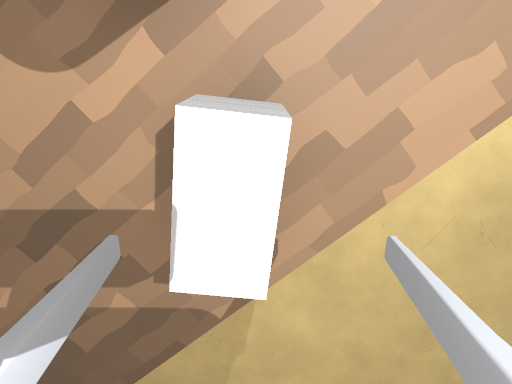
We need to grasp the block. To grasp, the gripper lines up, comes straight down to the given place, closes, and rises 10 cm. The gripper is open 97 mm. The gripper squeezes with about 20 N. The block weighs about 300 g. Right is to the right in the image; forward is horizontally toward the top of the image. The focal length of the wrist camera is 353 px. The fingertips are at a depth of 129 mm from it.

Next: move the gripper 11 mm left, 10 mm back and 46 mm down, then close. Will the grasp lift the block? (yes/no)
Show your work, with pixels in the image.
Open fingertips: (133, 218) and (329, 218)
Their height above the table: 66 mm
Way in: clear.
Between the pads: nothing. They close 3 mm short of it.
Answer: no
